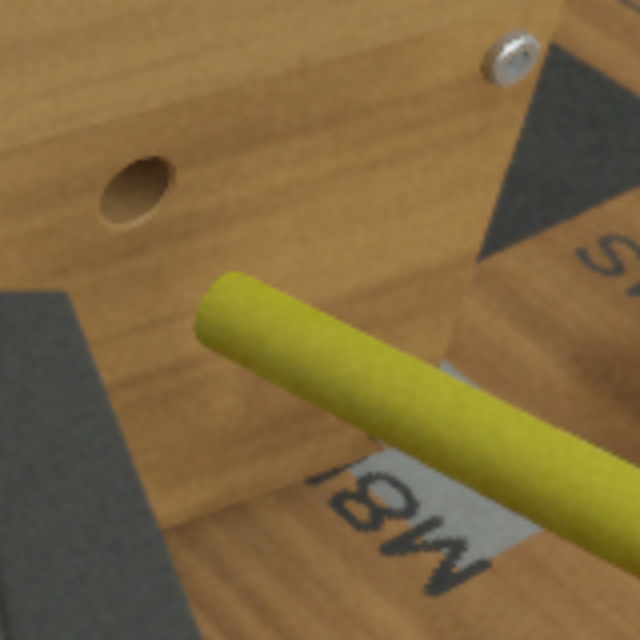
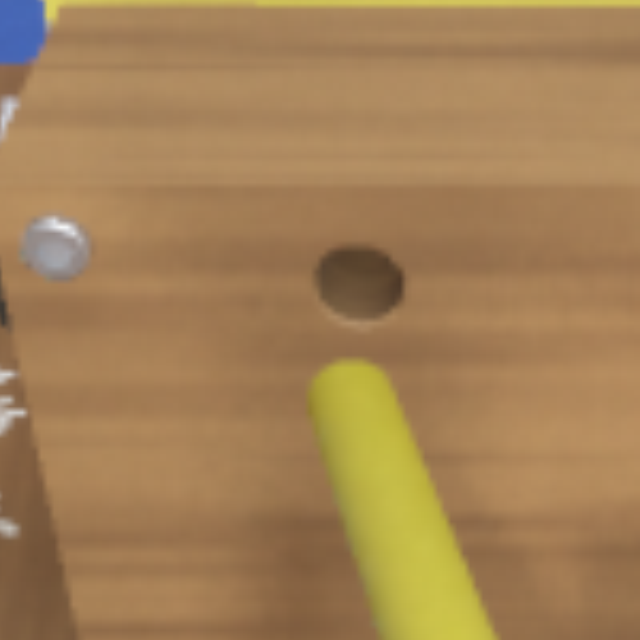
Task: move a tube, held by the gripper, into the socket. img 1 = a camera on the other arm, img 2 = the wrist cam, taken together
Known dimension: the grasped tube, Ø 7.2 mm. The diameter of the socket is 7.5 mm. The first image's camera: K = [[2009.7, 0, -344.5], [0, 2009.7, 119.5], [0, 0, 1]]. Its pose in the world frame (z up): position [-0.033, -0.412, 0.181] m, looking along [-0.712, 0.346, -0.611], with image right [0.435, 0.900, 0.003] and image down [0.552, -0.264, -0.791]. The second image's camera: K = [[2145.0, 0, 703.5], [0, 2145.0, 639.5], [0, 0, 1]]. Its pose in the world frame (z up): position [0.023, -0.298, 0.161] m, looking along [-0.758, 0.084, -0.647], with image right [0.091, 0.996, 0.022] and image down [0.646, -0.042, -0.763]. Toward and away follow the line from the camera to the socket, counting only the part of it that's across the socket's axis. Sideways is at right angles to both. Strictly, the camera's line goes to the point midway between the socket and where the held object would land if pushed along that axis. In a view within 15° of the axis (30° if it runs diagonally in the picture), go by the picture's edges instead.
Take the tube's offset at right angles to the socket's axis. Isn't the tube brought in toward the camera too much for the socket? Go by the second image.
No
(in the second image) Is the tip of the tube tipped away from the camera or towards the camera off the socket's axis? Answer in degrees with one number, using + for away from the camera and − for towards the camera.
+13.3
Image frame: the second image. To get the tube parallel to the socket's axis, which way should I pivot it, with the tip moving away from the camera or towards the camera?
towards
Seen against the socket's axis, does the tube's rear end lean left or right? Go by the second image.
right
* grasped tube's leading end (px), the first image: [222, 309]
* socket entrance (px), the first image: [137, 193]
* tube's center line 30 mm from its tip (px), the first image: [536, 470]
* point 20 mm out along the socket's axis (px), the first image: [271, 334]
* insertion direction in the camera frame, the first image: [-0.39, -0.56, 0.73]
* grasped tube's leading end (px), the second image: [350, 401]
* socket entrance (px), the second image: [359, 287]
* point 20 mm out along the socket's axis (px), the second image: [338, 418]
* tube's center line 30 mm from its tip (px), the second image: [410, 564]
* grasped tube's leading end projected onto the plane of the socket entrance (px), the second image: [363, 313]
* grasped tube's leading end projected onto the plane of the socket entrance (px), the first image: [134, 215]
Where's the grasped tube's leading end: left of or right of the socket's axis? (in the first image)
left
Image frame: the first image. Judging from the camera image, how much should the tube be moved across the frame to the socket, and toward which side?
2 mm toward the right
